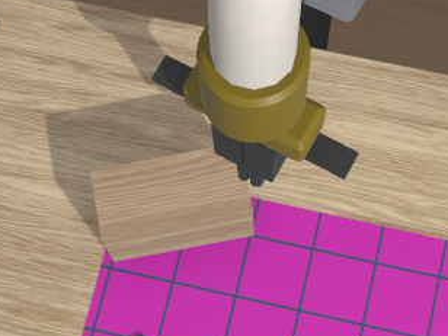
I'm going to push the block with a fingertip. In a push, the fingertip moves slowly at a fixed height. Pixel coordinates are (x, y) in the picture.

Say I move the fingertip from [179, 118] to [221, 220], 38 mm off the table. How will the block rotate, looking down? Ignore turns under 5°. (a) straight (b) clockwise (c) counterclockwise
b
